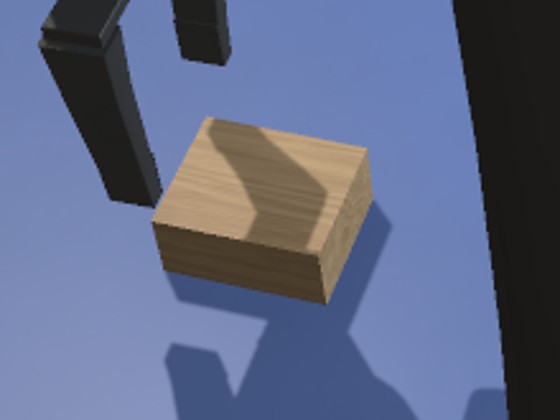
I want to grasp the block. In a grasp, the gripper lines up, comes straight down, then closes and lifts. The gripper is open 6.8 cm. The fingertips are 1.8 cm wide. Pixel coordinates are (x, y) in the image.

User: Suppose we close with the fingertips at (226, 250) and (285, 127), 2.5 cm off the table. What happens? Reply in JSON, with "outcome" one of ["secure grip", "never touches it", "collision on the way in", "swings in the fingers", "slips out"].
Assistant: {"outcome": "secure grip"}
